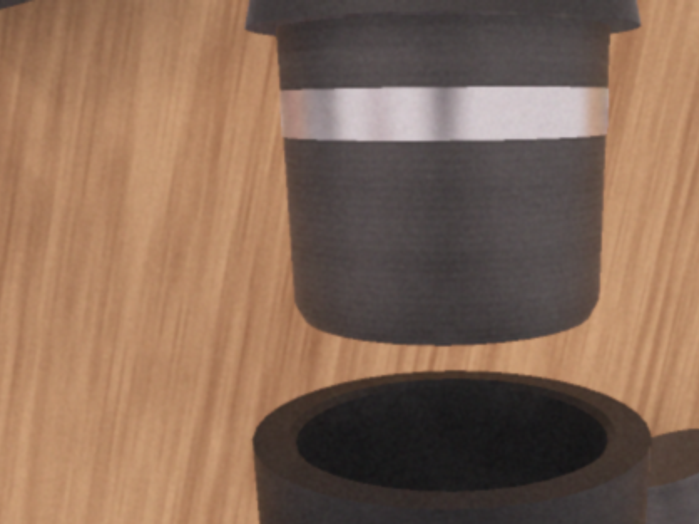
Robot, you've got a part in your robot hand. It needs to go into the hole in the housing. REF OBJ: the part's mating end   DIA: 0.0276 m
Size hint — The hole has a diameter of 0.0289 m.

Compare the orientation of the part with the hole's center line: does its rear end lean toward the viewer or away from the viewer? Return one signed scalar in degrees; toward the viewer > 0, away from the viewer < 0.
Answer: 0
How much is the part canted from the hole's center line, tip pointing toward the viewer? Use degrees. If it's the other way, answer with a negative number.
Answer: 0
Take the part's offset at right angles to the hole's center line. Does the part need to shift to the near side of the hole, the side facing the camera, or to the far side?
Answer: near
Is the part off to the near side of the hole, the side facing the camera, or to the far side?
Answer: far
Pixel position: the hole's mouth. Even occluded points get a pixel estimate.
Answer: (452, 425)
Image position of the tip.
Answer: (447, 309)
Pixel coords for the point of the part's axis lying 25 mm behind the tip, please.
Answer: (443, 14)
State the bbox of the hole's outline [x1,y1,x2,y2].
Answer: [296, 380, 607, 487]
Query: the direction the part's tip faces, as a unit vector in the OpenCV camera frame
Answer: [0.01, 0.95, 0.31]
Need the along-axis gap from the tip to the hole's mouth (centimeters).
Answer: 1.06 cm
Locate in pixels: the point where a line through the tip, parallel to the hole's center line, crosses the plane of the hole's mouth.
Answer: (448, 418)
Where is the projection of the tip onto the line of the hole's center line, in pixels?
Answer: (451, 314)
